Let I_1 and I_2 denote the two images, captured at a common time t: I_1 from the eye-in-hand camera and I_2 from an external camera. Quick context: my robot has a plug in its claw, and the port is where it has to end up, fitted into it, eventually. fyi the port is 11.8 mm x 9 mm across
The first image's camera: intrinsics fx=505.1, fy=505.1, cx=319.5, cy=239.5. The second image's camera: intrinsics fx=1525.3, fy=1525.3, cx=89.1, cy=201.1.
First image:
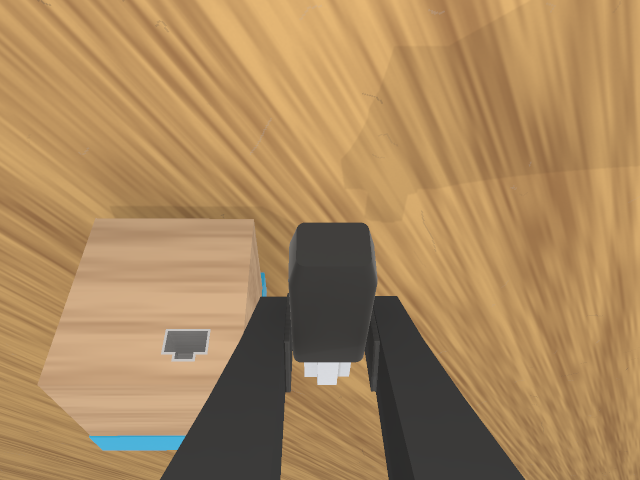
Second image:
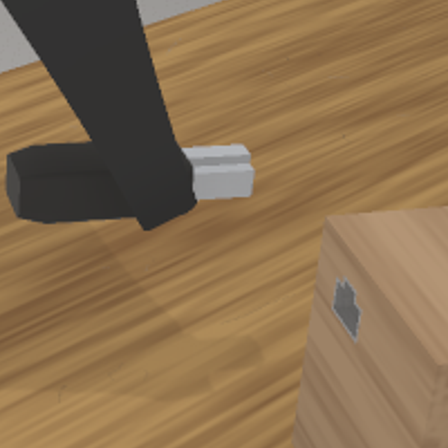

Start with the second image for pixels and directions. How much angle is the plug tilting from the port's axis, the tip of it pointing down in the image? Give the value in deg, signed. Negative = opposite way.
0
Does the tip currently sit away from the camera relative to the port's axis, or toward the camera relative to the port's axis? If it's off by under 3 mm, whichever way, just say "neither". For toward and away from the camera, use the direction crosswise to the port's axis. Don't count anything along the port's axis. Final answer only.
Away
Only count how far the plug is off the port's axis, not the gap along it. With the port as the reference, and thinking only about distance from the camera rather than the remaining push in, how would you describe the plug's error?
Further from the camera than the target
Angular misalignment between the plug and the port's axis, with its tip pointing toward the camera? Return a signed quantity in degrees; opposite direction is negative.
-1
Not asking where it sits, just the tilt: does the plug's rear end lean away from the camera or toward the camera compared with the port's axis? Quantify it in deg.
Toward, 1°
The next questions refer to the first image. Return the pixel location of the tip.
(326, 365)
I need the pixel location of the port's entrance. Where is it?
(186, 341)
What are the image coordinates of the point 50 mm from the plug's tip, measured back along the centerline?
(332, 254)
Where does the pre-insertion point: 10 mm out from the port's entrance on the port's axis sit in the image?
(179, 324)
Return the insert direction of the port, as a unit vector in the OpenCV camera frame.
[-0.02, 0.62, 0.78]
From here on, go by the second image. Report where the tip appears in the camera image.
(244, 171)
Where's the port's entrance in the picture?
(346, 309)
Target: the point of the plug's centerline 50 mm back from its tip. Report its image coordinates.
(27, 184)
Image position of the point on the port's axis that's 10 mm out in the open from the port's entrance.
(301, 313)
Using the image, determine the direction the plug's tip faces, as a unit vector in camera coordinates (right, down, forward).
[0.97, -0.06, 0.25]
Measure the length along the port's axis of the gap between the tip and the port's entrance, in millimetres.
10 mm
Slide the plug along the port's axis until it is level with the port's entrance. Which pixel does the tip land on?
(284, 168)
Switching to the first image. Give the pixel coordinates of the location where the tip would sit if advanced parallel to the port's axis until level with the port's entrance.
(325, 379)
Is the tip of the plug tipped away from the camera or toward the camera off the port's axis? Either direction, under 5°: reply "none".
none
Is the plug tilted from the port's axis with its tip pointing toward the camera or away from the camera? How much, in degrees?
Away, 1°
